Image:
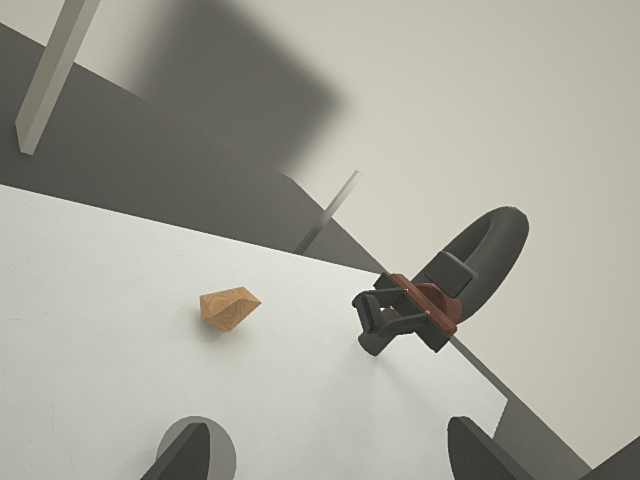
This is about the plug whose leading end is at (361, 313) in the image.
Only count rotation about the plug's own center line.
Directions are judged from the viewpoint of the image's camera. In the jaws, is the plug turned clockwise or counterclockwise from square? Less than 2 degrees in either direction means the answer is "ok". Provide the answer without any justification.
clockwise
